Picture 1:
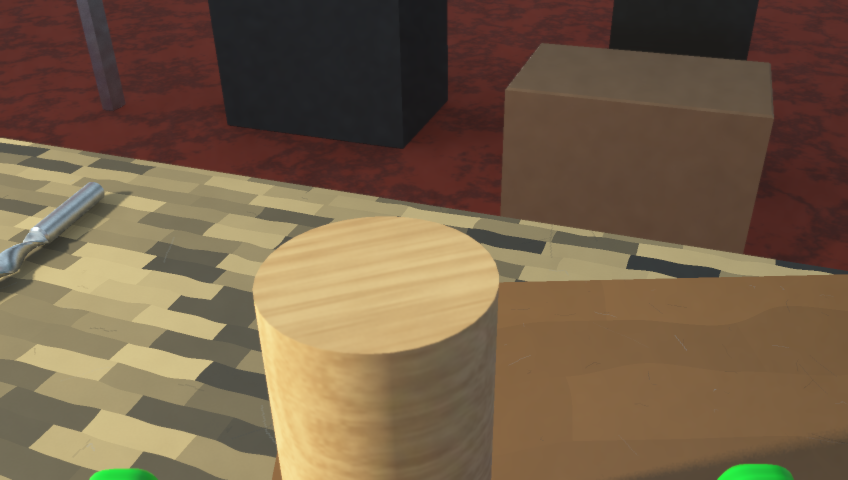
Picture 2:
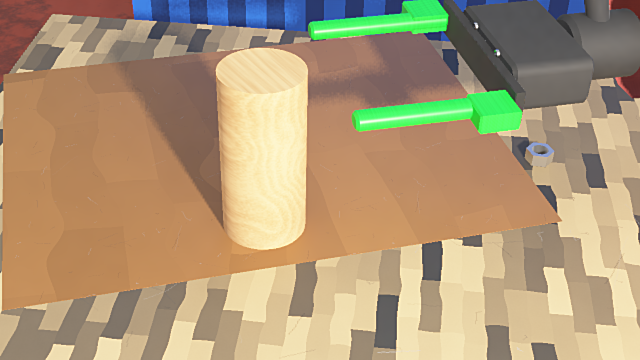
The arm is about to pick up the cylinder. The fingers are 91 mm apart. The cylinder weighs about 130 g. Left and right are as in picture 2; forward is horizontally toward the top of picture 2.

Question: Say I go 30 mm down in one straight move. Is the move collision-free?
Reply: Yes.
